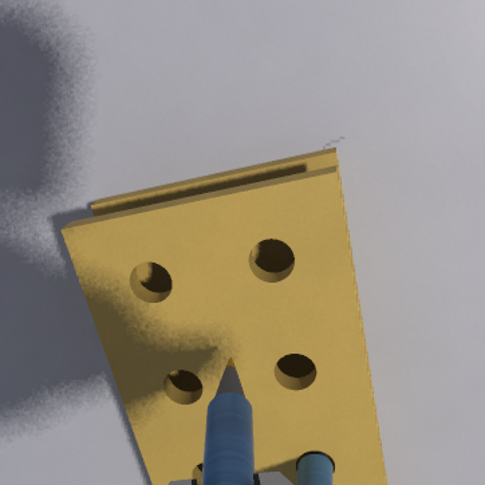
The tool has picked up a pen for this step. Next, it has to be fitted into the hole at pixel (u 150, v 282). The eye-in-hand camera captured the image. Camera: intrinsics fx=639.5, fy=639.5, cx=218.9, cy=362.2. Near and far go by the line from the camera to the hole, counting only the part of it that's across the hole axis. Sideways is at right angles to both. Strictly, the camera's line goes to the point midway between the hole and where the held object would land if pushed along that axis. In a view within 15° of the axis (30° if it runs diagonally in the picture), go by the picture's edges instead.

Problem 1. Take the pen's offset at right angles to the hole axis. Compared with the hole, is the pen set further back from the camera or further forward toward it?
Further back
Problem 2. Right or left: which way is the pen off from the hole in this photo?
It's off to the right.
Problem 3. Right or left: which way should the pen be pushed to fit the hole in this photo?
It should be pushed to the left.
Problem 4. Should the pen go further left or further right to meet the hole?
left
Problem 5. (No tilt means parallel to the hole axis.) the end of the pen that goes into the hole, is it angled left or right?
left
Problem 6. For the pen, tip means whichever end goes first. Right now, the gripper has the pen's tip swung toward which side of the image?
Left
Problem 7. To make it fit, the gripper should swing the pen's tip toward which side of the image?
Right
